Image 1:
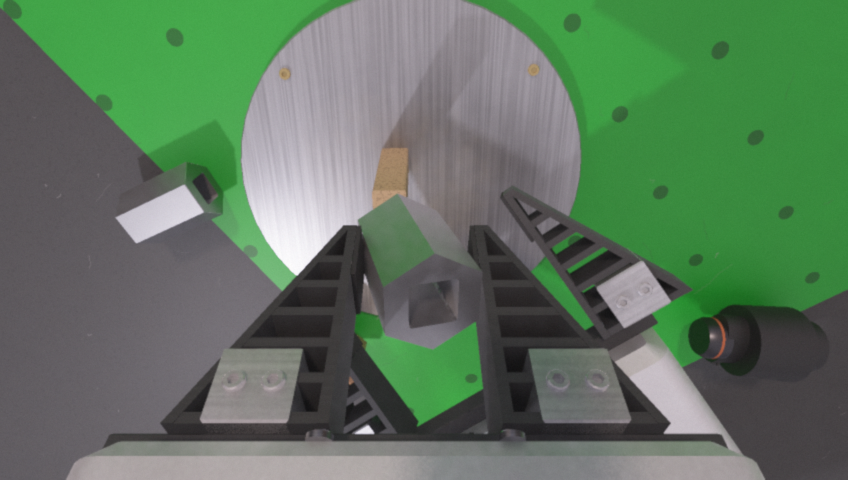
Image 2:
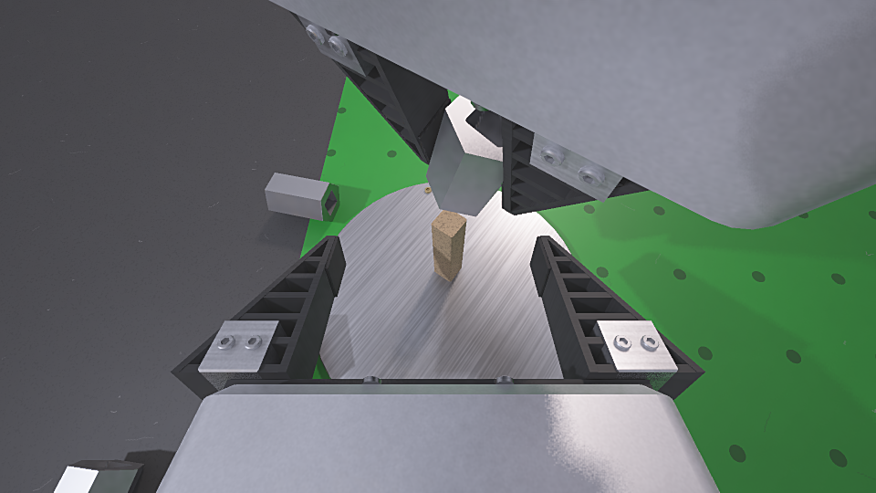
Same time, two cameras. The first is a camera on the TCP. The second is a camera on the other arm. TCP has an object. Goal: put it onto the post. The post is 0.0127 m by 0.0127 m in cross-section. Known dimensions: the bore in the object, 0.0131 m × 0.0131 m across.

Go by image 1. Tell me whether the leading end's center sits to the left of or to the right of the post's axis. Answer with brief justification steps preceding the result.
Leading end at (398, 235), post at (389, 206)
Gap along the axis ≈ 29.2 mm
Pushed straight on, it lands at (400, 200)
Its miss has a component of 10.5 px to the right
Scale that way ≈ 2.67 px/mm
Offset = 10.5 / 2.67 = 3.9 mm
Final answer: Right
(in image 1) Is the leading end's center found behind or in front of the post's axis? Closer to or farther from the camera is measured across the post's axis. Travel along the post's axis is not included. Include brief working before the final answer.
Image 1: leading end at (398, 235), post at (389, 206)
Image 2: leading end at (461, 184), post at (449, 221)
Let g be the gap along the axis, d the offset away from image 1's camera, and s the offset to the right in image 1
s ≈ 3.9 mm
In image 1 it looks 8.9 mm out along the axis: 0.39 g + 0.92 d - 0.03 s = 8.9
In image 2 it looks 14.9 mm out along the axis: 0.53 g - 0.63 d - 0.57 s = 14.9
Solving: g = 29.2 mm, d = -2.6 mm
Final answer: In front
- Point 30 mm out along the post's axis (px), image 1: (385, 242)
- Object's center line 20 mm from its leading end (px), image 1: (414, 266)
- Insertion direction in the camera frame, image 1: [0.00, -0.45, 0.89]
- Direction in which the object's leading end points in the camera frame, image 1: [-0.26, -0.45, 0.85]
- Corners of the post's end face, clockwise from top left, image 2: (446, 206), (467, 219), (452, 238), (430, 224)
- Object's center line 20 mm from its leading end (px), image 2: (475, 157)
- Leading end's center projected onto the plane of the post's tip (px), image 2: (458, 223)
